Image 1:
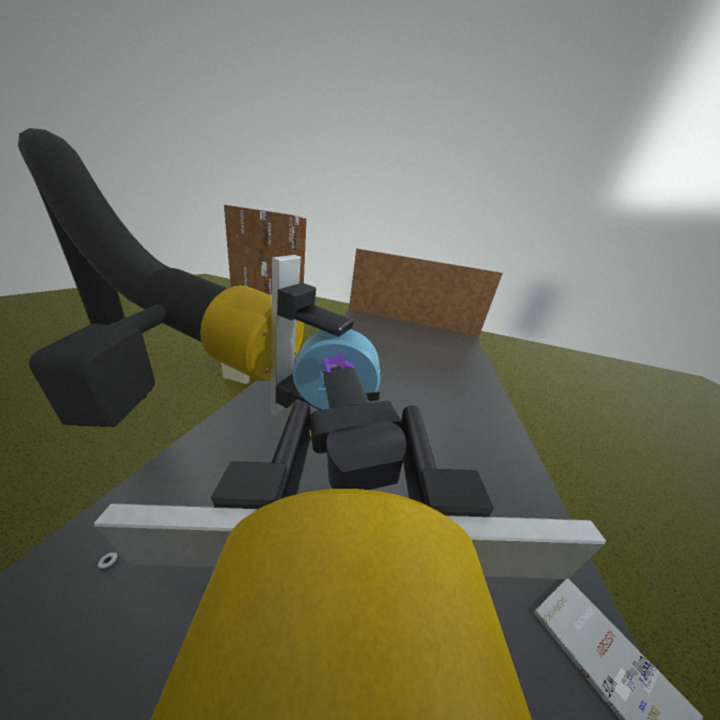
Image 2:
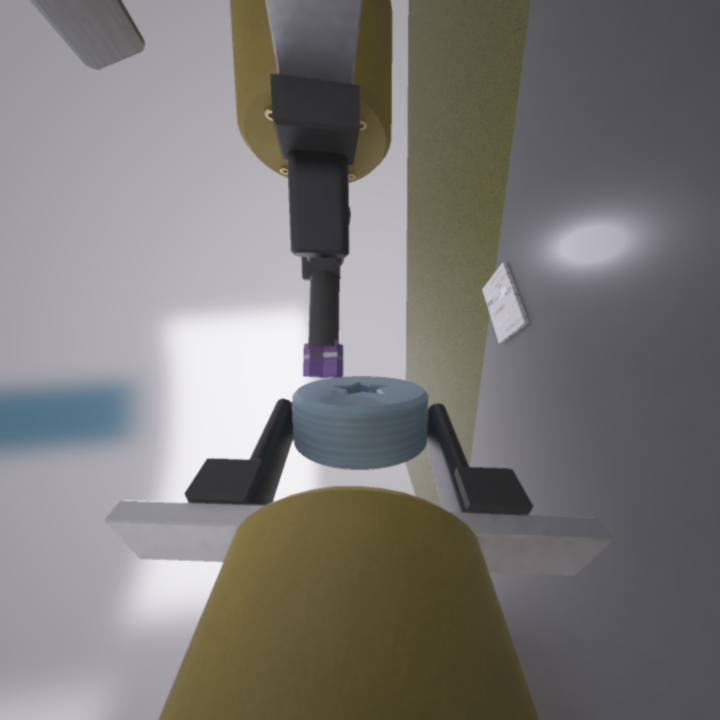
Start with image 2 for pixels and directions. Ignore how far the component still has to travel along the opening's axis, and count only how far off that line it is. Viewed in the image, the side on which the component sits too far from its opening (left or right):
Left
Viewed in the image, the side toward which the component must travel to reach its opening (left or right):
Right
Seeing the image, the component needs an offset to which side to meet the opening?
The right
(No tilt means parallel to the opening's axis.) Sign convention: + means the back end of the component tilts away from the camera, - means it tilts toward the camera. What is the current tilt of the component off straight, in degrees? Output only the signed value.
+15
